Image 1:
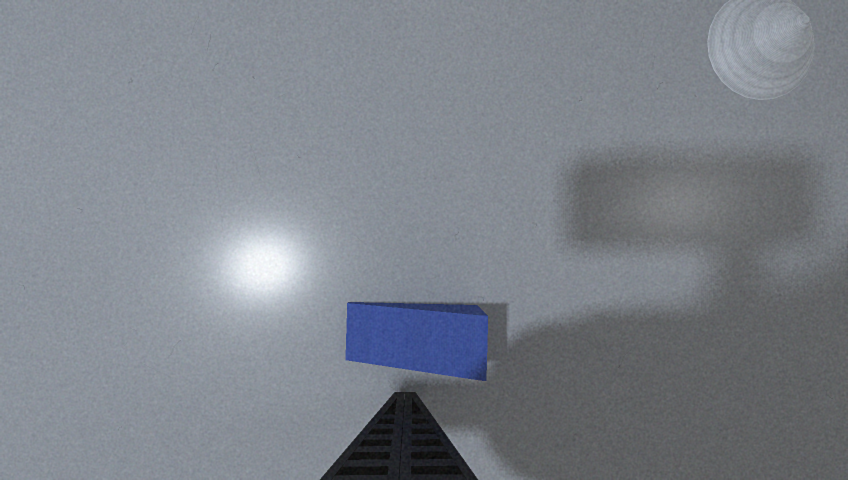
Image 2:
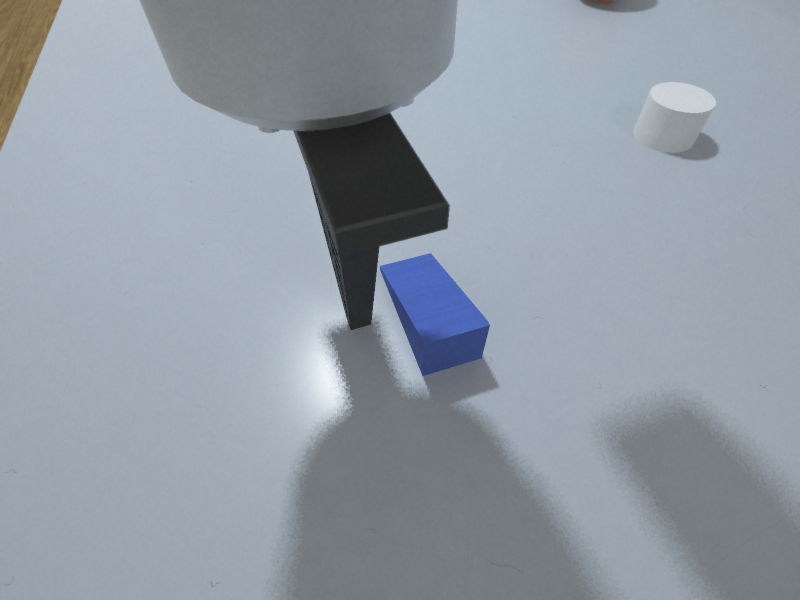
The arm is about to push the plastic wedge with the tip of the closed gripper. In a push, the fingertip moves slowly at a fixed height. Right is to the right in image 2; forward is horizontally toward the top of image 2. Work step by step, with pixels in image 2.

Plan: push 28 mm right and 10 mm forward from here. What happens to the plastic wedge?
Center of mass: [433, 312]
Path: [358, 318] to [429, 298]
Looking along the push, its line passes 10 mm left of the center of mass.
Pushing on the left turns it clockwise.
Answer: It slides, and turns clockwise by about 25° (seen from above).
